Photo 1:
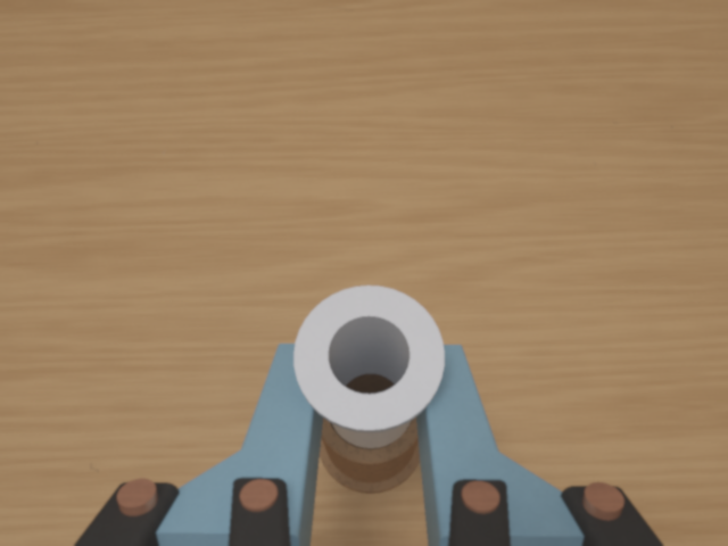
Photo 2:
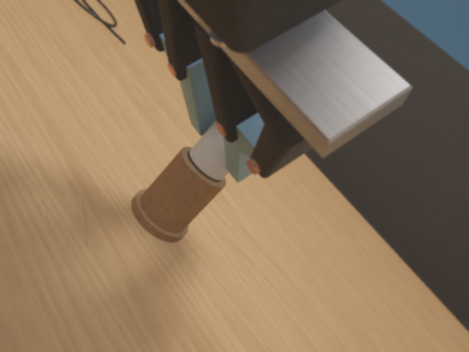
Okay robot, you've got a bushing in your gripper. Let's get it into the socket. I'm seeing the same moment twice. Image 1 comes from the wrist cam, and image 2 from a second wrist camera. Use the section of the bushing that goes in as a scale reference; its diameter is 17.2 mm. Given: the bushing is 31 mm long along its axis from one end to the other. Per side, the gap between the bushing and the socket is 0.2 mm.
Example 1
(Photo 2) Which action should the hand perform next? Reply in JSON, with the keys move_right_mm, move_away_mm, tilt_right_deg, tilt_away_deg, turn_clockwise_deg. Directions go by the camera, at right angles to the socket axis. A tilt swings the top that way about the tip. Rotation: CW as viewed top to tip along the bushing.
{"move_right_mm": -0.1, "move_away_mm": 0.1, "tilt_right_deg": 0, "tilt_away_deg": 0, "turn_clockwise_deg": 0}

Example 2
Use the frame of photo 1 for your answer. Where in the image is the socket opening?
(370, 405)

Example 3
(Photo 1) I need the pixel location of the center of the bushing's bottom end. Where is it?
(370, 404)

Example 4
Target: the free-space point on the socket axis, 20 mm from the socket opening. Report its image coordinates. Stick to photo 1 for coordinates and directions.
(369, 376)

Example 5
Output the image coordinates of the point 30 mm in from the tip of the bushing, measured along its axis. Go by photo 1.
(369, 356)

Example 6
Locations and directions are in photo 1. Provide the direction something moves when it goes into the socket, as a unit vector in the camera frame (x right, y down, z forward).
[0.01, 0.44, 0.90]

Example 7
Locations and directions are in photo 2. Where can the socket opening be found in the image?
(204, 166)

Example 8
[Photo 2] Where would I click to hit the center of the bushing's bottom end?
(206, 164)

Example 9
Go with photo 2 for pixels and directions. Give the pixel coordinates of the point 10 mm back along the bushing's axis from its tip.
(222, 146)

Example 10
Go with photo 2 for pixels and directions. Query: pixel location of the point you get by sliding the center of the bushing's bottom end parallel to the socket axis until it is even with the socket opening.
(205, 166)

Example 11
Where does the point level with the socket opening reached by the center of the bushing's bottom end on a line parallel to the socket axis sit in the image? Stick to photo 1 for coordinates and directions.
(370, 405)
